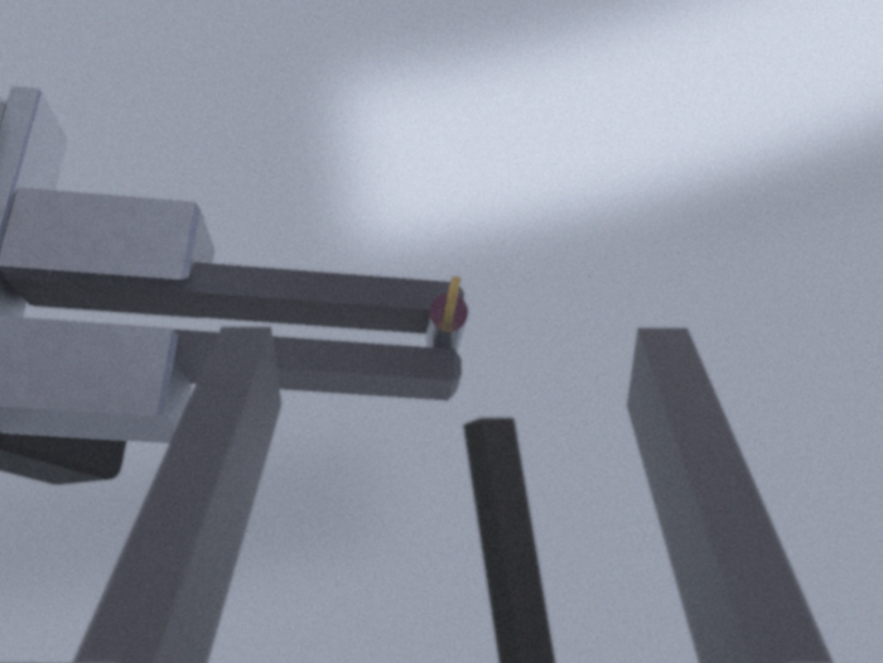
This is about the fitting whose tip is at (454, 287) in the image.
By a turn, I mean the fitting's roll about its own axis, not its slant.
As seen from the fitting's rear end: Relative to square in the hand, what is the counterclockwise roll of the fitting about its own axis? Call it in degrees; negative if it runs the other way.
+9
